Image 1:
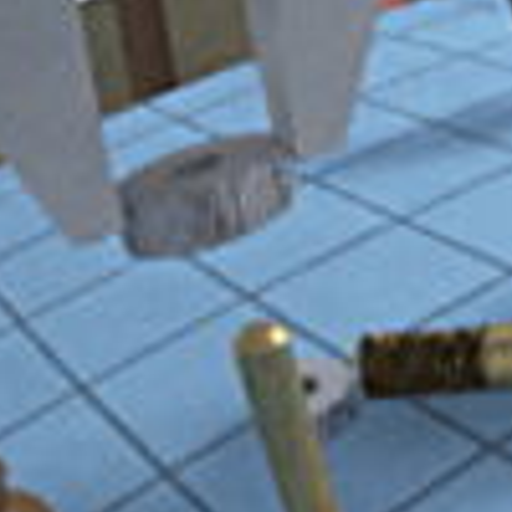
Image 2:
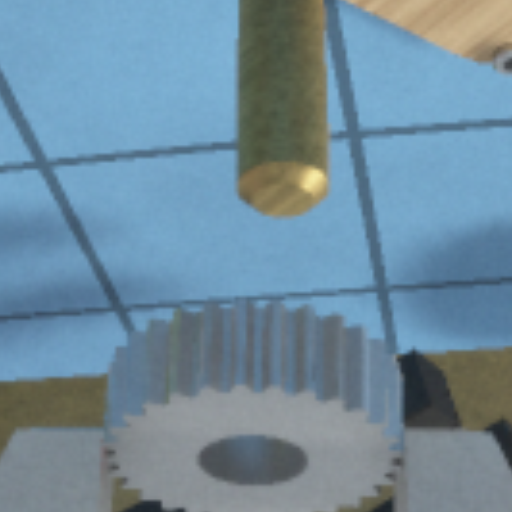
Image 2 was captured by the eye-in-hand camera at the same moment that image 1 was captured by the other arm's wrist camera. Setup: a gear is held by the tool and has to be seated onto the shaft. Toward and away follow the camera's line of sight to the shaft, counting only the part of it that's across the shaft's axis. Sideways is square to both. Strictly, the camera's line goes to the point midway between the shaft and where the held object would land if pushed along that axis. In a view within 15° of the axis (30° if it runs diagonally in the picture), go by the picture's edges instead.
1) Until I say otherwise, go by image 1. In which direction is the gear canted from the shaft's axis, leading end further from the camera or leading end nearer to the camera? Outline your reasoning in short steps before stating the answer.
If it were straight, the gear would be seen about 68° from end-on
It's seen about 73° from end-on
Its rear end leans 73 - 68 = 5° further from the camera, so its leading end points nearer to the camera
=> nearer
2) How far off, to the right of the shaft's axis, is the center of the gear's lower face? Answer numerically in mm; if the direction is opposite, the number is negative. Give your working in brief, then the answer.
Leading end at (210, 220), shaft at (256, 330)
Gap along the axis ≈ 18.7 mm
Pushed straight on, it lands at (241, 336)
Its miss has a component of 16.8 px to the left
Scale that way ≈ 6.62 px/mm
Offset = 16.8 / 6.62 = 2.5 mm
=> -2.5
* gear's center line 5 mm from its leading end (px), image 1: (200, 186)
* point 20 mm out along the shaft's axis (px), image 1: (224, 205)
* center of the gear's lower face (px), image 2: (254, 380)
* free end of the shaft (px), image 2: (283, 201)
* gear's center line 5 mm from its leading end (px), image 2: (253, 430)
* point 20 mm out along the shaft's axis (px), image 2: (283, 394)
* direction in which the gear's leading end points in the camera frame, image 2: [0.03, -0.86, 0.52]
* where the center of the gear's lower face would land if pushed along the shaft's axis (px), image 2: (255, 200)
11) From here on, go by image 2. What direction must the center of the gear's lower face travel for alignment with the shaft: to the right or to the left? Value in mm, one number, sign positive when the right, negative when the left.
2.6
